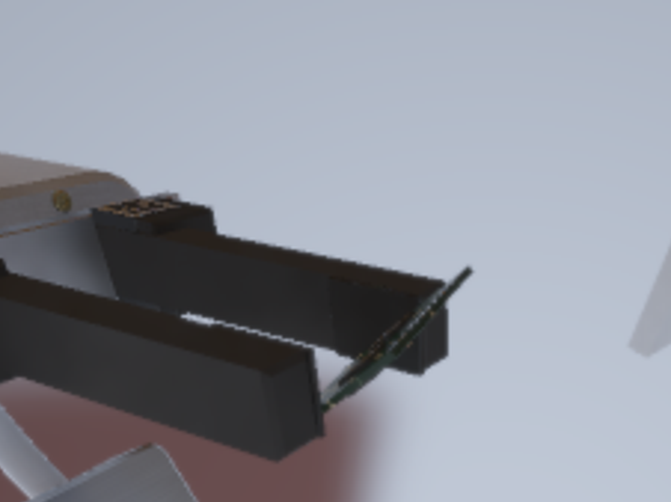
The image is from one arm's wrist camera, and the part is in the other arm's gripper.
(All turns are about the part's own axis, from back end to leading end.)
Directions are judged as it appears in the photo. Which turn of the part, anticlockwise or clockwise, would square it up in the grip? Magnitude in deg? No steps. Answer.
11° clockwise
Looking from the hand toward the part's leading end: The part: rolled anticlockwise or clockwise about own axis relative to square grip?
clockwise
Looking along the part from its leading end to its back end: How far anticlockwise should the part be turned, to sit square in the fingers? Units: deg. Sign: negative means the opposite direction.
-11
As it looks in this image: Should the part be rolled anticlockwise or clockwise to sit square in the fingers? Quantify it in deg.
11° clockwise
